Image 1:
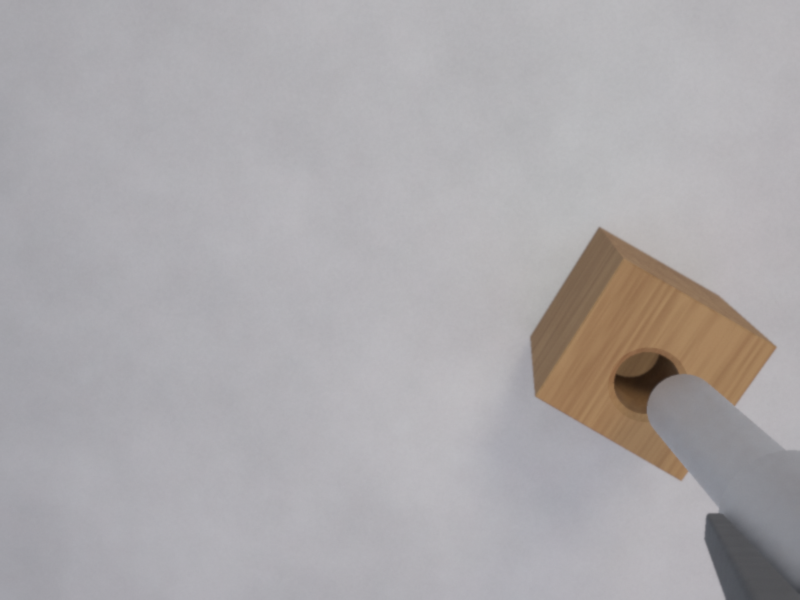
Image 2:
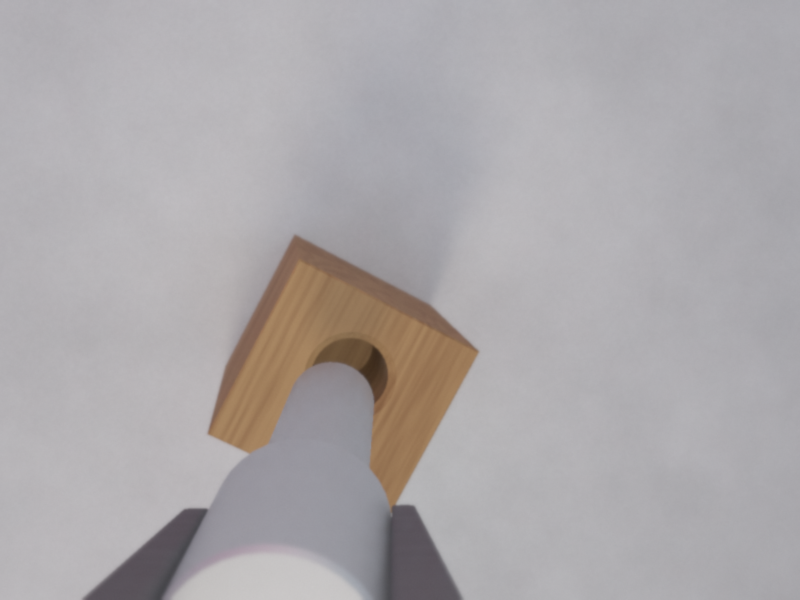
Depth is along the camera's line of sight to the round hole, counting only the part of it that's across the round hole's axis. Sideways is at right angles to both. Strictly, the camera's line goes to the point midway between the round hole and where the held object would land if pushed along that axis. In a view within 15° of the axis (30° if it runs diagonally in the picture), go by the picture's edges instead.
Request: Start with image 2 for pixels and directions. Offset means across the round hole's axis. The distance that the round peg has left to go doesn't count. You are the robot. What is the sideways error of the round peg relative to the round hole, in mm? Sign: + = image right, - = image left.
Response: -4.4 mm
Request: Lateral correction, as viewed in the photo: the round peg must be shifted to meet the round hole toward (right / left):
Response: Right
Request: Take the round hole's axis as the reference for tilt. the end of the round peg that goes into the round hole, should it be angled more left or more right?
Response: left
